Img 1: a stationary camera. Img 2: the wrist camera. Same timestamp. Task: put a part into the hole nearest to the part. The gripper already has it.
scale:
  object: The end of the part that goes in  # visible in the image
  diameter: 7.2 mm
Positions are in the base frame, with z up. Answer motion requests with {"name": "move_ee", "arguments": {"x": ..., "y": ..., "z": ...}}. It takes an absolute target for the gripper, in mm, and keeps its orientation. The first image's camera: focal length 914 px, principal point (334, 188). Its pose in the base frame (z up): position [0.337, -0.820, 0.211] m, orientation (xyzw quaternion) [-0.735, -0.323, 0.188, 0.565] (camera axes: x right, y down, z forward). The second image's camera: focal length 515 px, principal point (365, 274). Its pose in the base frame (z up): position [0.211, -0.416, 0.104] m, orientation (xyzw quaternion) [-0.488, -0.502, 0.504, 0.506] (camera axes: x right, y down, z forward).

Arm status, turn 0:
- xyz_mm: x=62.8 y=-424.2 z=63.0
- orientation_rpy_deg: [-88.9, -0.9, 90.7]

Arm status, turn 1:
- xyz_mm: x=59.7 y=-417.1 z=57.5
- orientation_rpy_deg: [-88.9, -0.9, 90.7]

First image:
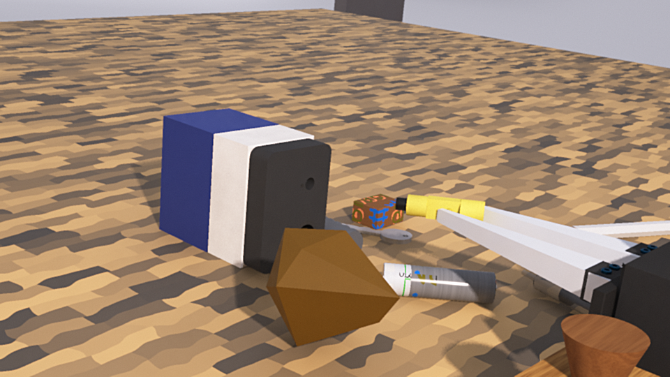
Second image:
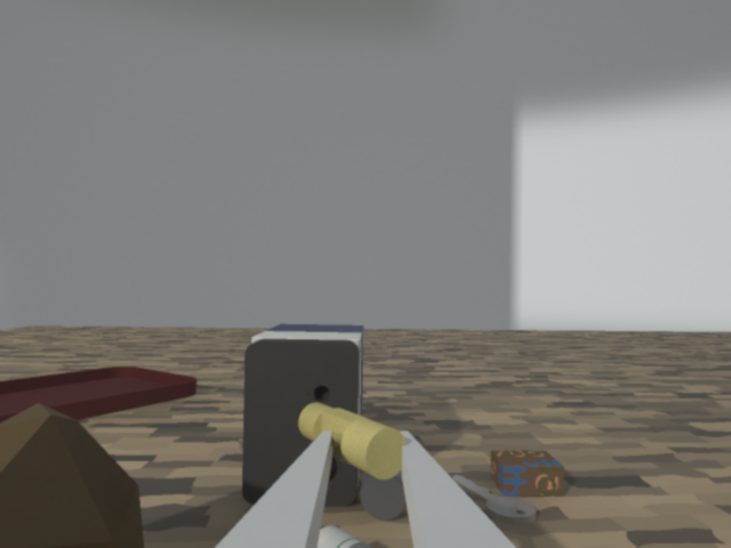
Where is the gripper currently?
x=59.7 y=-417.1 z=57.5

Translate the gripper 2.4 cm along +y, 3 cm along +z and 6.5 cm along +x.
{"name": "move_ee", "arguments": {"x": 124.7, "y": -393.1, "z": 87.5}}

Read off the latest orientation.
[-88.9, -0.9, 90.7]

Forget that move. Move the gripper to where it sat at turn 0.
{"name": "move_ee", "arguments": {"x": 62.8, "y": -424.2, "z": 63.0}}
